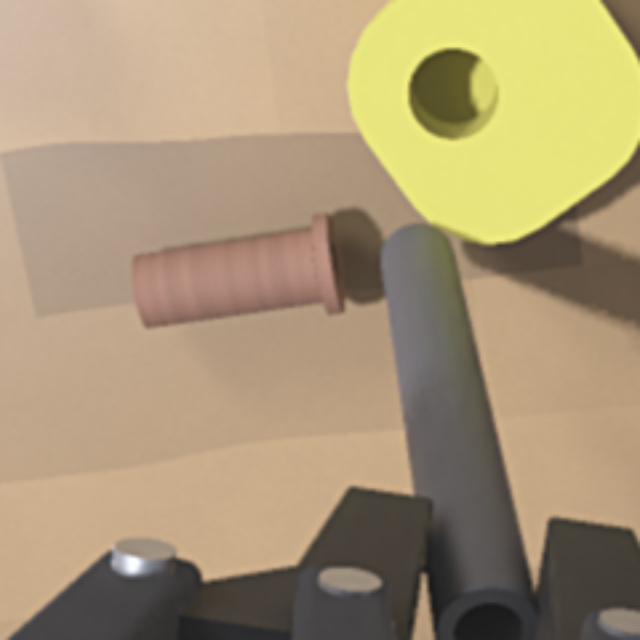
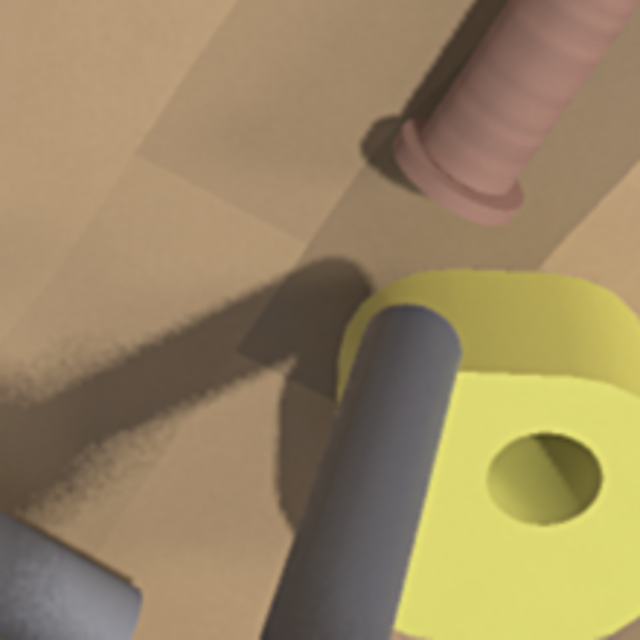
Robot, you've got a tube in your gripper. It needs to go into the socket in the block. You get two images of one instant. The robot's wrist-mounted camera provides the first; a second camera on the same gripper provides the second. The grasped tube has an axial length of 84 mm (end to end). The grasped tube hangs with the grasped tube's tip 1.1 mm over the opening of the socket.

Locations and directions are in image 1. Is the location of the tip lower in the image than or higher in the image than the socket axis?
Lower
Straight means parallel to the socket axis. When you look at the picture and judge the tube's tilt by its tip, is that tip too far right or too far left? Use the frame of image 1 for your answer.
The tip is too far left.
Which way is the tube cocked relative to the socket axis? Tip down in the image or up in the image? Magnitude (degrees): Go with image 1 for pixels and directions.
10° up
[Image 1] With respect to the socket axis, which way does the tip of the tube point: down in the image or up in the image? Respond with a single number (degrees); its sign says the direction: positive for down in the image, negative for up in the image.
-10
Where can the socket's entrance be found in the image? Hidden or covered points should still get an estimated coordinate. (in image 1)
x=453, y=94
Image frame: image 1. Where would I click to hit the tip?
x=417, y=257
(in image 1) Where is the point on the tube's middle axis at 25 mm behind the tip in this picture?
x=433, y=340
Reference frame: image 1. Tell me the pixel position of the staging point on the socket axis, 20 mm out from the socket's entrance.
x=451, y=116
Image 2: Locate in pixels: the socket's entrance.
x=544, y=479
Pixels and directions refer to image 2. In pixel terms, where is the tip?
x=411, y=346
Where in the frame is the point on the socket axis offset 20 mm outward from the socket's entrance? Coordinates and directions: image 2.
x=569, y=625
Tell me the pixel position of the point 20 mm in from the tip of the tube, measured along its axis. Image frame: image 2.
x=374, y=473
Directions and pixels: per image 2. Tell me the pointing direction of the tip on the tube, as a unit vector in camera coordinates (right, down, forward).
[0.26, -0.35, 0.90]
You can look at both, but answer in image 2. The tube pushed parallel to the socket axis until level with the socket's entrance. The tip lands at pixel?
x=411, y=339
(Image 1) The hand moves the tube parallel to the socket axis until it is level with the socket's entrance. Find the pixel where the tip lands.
x=418, y=256
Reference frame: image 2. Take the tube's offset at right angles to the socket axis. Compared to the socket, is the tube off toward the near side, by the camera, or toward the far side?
Toward the near side, 18.0 mm.
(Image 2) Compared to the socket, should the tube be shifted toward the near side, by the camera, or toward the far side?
Toward the far side, 18.0 mm.
